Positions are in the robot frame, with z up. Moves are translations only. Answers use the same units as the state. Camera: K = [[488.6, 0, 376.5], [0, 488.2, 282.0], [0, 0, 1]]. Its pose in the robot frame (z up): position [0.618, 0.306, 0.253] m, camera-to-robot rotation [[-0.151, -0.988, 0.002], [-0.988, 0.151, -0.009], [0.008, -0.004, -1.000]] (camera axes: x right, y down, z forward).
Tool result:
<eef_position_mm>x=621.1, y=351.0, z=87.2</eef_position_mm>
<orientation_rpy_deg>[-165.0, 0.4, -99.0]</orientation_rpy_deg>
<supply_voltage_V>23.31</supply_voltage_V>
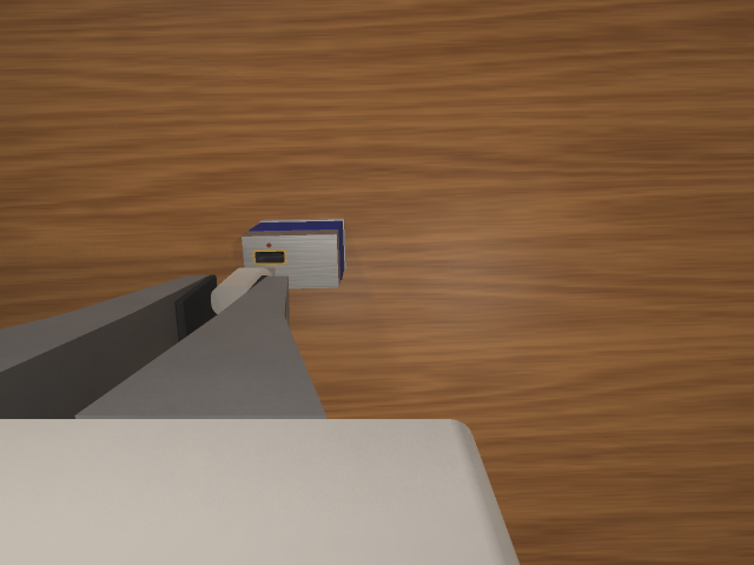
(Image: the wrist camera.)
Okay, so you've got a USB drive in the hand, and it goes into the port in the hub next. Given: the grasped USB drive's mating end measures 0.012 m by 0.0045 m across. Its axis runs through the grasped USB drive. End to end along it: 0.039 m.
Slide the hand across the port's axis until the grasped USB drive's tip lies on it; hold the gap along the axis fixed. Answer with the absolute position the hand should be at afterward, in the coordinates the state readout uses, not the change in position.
x=623.9, y=349.6, z=88.0
